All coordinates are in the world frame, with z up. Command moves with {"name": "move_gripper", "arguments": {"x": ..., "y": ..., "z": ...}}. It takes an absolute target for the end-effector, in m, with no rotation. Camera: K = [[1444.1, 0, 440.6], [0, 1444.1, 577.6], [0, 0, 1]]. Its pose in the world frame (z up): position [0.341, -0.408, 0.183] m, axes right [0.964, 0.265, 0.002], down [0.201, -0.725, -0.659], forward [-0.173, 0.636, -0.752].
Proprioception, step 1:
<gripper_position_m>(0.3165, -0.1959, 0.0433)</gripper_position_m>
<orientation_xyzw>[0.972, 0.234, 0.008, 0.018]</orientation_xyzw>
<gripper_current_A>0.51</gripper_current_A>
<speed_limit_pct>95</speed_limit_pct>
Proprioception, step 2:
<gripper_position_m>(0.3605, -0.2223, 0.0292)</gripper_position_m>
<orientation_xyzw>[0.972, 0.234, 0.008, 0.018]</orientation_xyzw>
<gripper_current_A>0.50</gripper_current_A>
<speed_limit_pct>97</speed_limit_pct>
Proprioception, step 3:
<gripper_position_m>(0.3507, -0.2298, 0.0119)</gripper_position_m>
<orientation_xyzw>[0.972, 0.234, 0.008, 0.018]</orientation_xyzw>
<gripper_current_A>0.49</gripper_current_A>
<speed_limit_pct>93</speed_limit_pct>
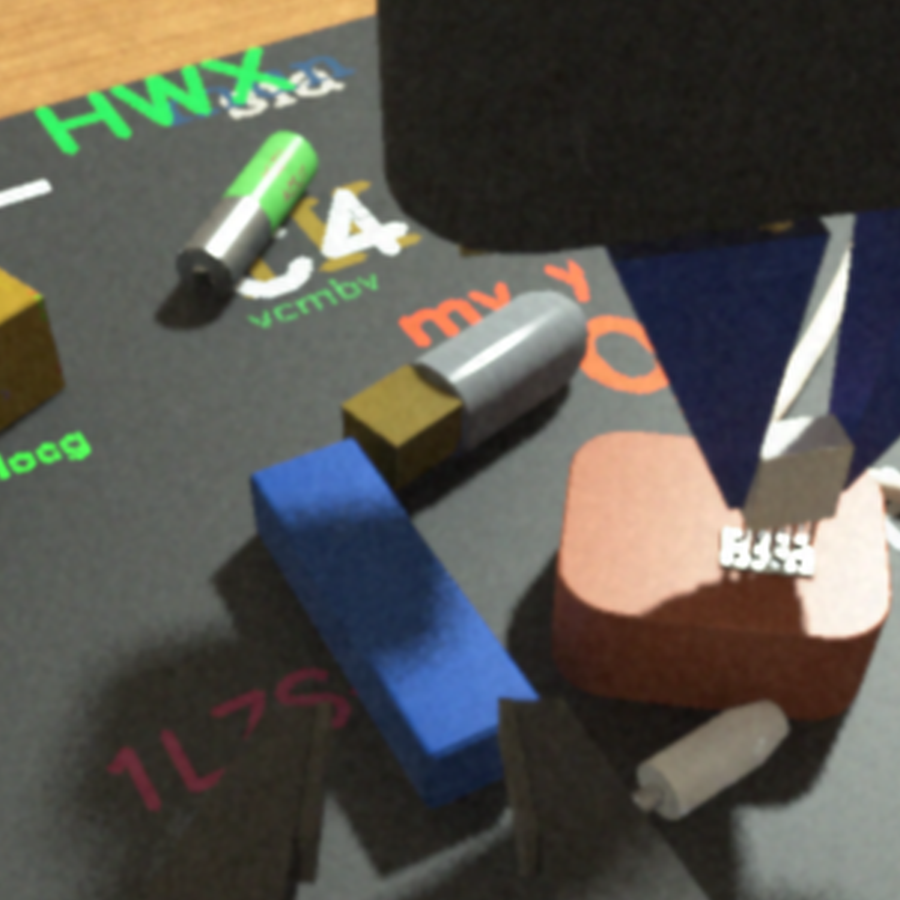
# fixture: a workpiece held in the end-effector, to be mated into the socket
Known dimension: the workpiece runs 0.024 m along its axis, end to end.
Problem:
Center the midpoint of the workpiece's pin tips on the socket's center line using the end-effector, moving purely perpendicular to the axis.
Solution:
{"name": "move_gripper", "arguments": {"x": 0.3497, "y": -0.2299, "z": 0.0119}}

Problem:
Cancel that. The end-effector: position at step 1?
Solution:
(0.3165, -0.1959, 0.0433)

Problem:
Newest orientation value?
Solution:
[0.972, 0.234, 0.008, 0.018]
